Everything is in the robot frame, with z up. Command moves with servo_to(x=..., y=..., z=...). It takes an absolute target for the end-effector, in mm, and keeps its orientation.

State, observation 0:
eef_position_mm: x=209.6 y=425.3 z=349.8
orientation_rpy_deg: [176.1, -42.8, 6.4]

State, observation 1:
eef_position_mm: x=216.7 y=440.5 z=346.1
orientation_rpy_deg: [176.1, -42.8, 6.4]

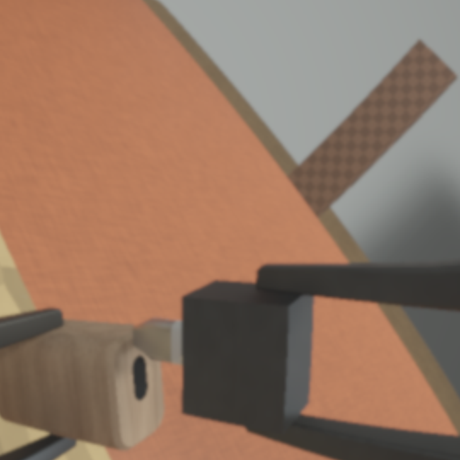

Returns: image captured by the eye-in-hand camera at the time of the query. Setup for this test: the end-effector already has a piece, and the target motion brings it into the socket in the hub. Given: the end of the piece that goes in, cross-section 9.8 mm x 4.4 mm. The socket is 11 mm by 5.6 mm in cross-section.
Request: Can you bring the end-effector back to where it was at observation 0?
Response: servo_to(x=209.6, y=425.3, z=349.8)
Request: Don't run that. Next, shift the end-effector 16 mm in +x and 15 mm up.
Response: servo_to(x=232.7, y=440.5, z=361.1)
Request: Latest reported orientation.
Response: [176.1, -42.8, 6.4]
